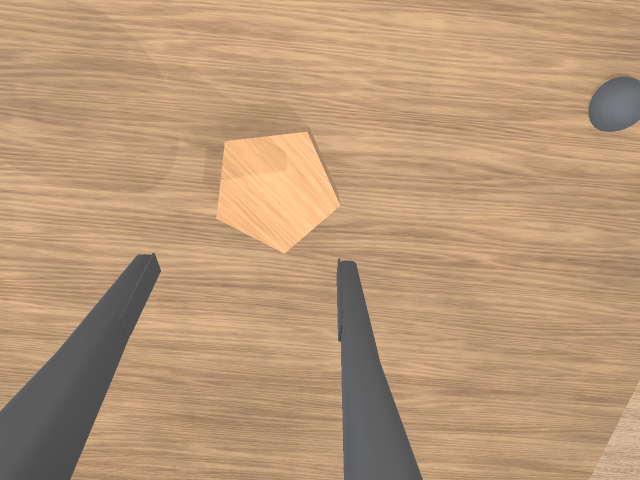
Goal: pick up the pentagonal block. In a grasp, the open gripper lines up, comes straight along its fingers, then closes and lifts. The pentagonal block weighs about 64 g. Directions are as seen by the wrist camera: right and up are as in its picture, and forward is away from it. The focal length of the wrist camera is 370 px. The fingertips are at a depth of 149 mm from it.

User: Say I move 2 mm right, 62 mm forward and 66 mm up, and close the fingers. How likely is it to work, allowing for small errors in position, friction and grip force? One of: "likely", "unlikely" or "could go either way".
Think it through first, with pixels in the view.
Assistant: Open fingertips: (210, 140) and (336, 144)
Their height above the table: 18 mm
Way in: clear.
The fingers overlap it by 16 mm from their tips.
Width at the pads: 54 mm
Once gripped, the pads press on it about 20° from head-on.
Weight: about 64 g
Center of mass: (277, 186)
The pads can hold that.
Answer: likely

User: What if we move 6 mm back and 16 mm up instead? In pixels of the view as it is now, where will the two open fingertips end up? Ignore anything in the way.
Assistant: (151, 222) and (337, 227)

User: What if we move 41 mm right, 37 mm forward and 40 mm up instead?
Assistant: (271, 177) and (414, 182)

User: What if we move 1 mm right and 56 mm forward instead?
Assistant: (203, 255) and (333, 259)

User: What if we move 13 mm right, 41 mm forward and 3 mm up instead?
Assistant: (218, 250) and (358, 255)
